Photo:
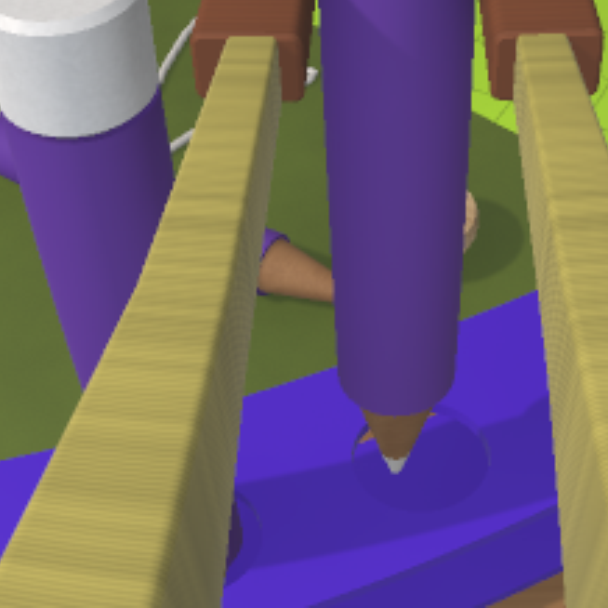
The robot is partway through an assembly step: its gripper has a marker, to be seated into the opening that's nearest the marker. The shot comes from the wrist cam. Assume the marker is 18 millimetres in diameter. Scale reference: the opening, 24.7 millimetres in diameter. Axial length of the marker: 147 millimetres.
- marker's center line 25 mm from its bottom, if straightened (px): (396, 390)
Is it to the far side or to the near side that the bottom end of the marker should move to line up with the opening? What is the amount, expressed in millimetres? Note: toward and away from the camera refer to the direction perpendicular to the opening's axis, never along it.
5.5 mm to the far side
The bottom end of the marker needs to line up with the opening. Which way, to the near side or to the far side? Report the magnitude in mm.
5.5 mm to the far side
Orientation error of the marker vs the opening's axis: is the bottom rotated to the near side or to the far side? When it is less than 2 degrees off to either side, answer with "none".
none
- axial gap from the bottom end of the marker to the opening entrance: 4.0 mm
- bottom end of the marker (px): (395, 469)
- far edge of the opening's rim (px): (421, 402)
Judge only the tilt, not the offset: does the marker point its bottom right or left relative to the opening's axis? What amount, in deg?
0.0 degrees
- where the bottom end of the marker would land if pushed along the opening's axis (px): (395, 480)
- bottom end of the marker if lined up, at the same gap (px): (421, 444)
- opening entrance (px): (420, 455)
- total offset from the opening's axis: 7.0 mm
